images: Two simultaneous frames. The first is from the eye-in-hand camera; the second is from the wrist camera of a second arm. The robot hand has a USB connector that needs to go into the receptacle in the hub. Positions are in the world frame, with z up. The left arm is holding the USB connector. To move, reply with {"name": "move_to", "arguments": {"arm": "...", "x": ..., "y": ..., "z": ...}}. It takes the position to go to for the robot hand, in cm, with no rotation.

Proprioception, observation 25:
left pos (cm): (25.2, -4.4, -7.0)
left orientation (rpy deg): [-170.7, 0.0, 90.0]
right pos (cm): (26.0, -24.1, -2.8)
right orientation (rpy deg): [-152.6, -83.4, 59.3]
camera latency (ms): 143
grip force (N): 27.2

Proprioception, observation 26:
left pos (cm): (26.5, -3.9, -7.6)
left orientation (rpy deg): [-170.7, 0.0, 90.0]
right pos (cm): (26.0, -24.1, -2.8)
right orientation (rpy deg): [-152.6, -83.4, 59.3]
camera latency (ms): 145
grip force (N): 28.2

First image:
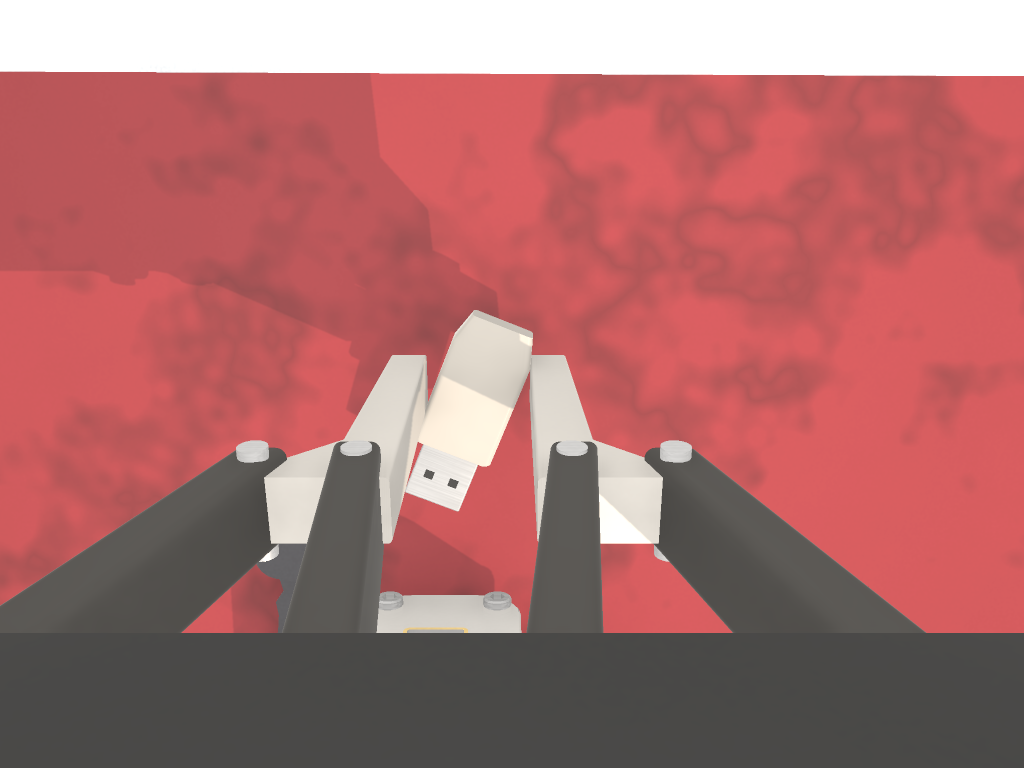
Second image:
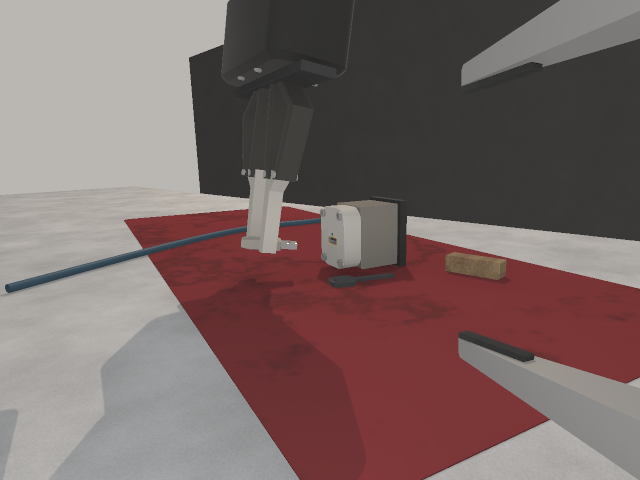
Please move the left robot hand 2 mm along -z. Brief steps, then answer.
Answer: Now at (26.5, -3.9, -7.6)
Move by (0.0, 0.0, -0.2)
x: 26.5 + 0.0 = 26.5
y: -3.9 + 0.0 = -3.9
z: -7.6 - 0.2 = -7.8
=> {"name": "move_to", "arguments": {"arm": "left", "x": 26.5, "y": -3.9, "z": -7.8}}
